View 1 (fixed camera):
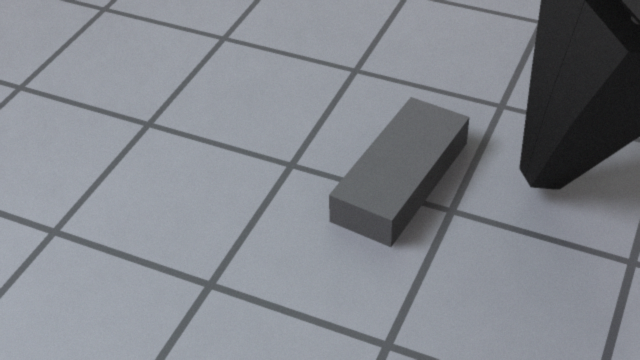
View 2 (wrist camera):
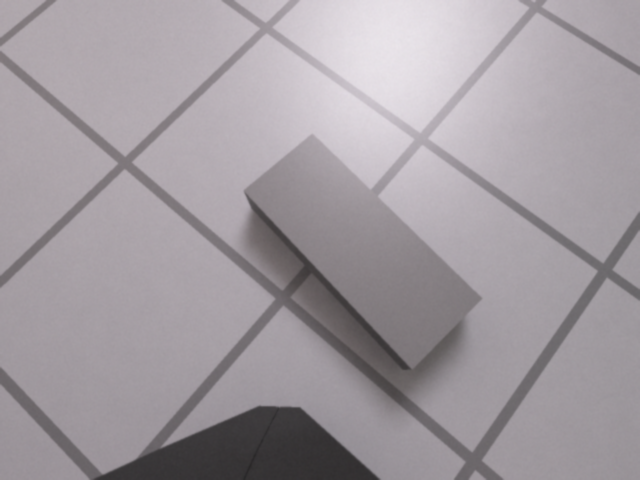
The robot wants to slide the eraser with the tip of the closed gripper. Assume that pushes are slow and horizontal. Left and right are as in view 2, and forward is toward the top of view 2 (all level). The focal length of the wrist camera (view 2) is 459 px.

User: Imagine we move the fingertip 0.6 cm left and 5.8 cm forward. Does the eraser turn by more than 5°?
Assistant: Yes
